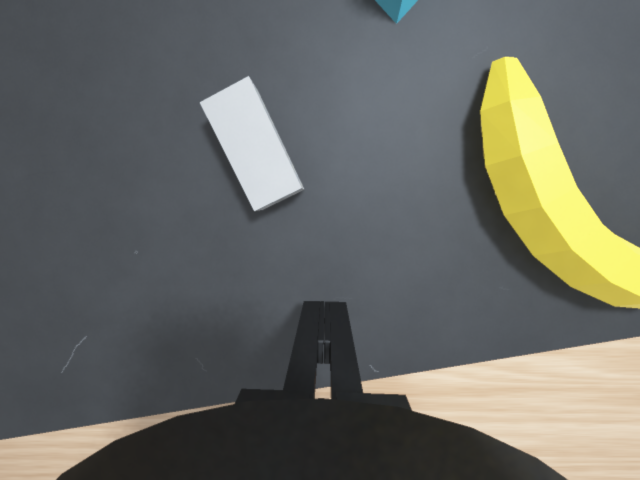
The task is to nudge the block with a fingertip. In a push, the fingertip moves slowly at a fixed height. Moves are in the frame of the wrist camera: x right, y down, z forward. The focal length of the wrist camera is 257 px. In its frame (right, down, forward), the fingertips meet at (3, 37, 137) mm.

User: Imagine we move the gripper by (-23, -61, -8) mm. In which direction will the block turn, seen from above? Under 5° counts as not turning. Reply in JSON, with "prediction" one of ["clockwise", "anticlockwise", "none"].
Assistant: {"prediction": "none"}
